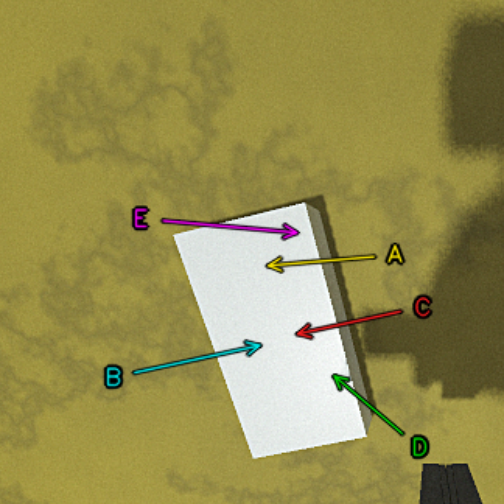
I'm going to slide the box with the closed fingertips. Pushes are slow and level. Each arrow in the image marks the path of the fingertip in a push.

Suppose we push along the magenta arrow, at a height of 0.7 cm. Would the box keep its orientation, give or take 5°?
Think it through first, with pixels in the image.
The push goes from (163, 220) to (296, 232).
In the image, it goes mostly right.
The center of mass is at (285, 337). Projected to the push's height, it's at (289, 335).
The push's line passes above the center of mass.
Pushing right, above the center of mass, turns it clockwise.
Answer: No
